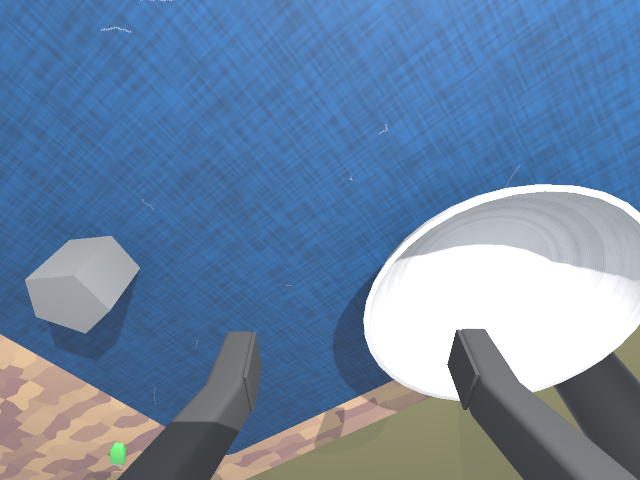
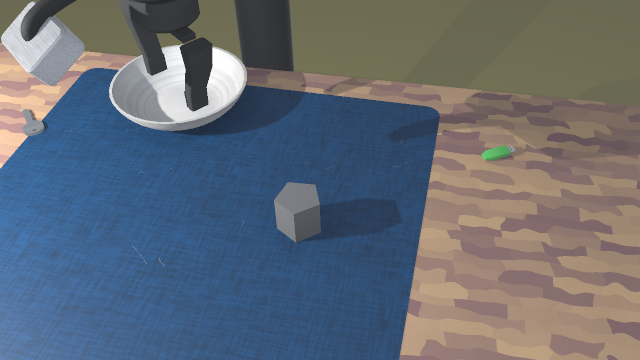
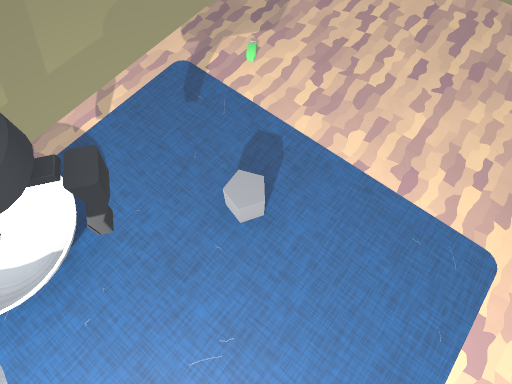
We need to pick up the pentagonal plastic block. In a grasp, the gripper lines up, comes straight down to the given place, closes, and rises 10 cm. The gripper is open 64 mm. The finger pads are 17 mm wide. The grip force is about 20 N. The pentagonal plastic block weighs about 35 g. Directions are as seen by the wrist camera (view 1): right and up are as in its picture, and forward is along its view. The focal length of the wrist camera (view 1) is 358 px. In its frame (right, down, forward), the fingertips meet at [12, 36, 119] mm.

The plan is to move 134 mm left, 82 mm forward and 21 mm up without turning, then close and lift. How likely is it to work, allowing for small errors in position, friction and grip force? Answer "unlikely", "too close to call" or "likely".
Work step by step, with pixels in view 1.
Open fingertips: [45, 267] and [158, 265]
Their height above the table: 11 mm
Way in: clear.
The fingers overlap it by 26 mm from their tips.
Width at the pads: 38 mm
Once gripped, the pads press on it about 5° from head-on.
Weight: about 35 g
Center of mass: [86, 281], 4 mm horizontally from the middle of where it's gripped
The pads can hold that.
Answer: likely
